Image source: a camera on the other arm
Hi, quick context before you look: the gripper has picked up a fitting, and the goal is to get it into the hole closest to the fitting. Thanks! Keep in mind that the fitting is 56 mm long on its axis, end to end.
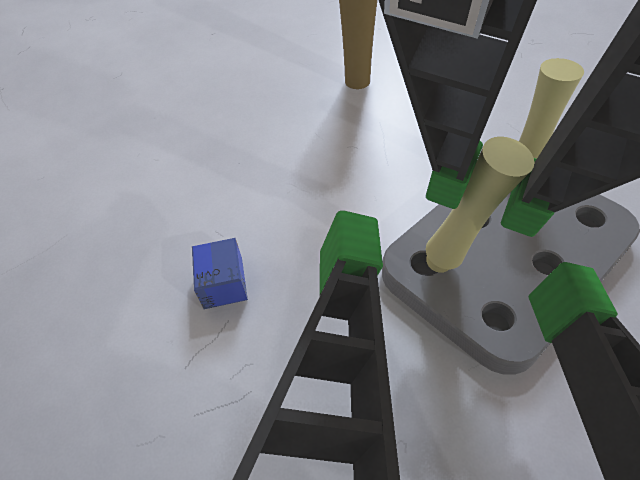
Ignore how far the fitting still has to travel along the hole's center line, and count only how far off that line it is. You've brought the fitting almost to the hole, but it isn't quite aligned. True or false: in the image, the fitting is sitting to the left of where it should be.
False
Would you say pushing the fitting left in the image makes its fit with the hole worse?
No
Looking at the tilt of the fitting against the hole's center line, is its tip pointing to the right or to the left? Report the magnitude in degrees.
11° left
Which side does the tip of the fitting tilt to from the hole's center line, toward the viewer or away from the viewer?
Away
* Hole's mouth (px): (425, 263)
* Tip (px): (438, 261)
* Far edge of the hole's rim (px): (428, 251)
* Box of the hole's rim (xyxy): [410, 251, 440, 274]
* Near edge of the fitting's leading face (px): (436, 271)
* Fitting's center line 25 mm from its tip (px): (464, 222)
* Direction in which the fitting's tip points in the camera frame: [-0.10, 0.52, 0.85]
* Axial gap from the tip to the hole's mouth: 0.9 mm
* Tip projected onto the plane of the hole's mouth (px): (438, 263)
